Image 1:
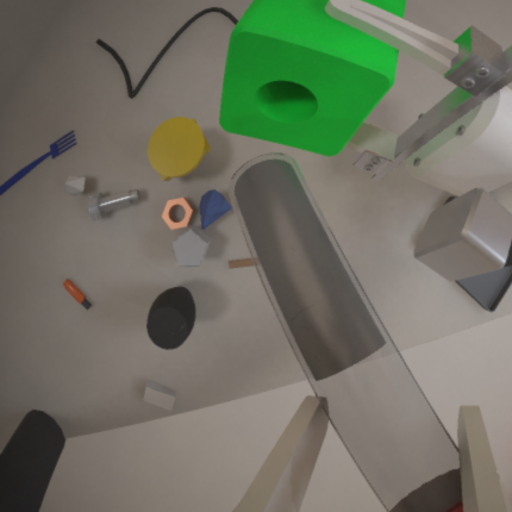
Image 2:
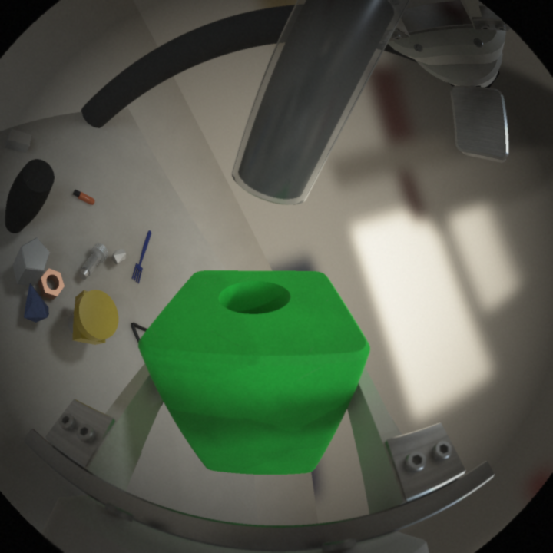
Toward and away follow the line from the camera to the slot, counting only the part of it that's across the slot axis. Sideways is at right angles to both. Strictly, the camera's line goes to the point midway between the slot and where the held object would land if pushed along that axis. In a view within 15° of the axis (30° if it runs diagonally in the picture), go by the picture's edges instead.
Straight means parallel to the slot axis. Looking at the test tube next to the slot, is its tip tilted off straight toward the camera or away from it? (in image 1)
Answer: Its tip is tilted off away from the camera.
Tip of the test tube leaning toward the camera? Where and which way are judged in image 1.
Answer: No
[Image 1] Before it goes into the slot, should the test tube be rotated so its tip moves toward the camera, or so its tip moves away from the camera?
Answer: It should be rotated so its tip moves toward the camera.
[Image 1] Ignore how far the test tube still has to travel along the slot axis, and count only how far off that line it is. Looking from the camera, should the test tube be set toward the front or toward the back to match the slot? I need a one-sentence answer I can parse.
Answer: It should be set toward the back.
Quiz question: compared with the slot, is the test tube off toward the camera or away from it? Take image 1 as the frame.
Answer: Toward it
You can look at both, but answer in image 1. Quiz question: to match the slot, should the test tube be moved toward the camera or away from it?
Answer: Away from it
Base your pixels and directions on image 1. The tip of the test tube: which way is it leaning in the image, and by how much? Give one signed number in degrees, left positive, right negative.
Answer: 27°
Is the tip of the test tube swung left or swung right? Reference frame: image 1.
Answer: It's swung left.
